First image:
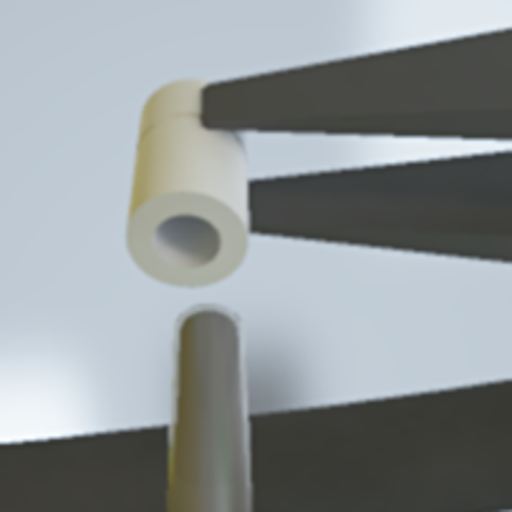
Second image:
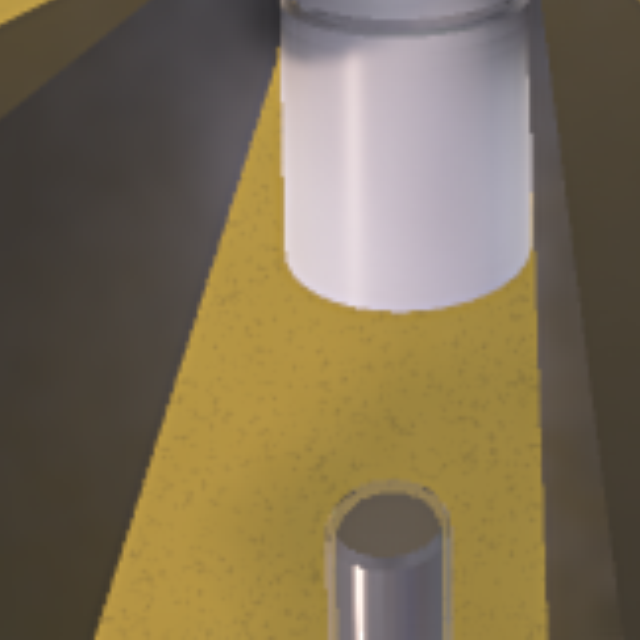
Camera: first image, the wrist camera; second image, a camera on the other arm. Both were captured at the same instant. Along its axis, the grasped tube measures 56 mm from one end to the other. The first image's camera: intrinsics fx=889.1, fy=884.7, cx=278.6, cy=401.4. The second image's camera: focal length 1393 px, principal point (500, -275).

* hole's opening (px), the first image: (187, 242)
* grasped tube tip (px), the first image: (208, 326)
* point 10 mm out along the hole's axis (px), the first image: (185, 274)
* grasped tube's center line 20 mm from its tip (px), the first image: (209, 410)
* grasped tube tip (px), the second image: (388, 517)
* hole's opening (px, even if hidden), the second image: (409, 243)
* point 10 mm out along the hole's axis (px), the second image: (410, 334)
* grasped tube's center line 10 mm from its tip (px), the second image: (389, 608)
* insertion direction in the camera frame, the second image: [0.00, -0.99, -0.15]
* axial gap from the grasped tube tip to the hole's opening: 2.66 cm
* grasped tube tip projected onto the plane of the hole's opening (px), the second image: (384, 269)
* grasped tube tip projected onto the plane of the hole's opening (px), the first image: (211, 233)
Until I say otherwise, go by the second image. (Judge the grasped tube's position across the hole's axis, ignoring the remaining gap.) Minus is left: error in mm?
-2.4 mm
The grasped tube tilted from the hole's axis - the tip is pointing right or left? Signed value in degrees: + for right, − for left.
0
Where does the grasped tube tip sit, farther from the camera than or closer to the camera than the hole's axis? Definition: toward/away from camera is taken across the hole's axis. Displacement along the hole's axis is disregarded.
closer
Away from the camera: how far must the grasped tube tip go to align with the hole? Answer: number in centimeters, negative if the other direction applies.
0.47
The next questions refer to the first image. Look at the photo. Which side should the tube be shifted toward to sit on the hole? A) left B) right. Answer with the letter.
A
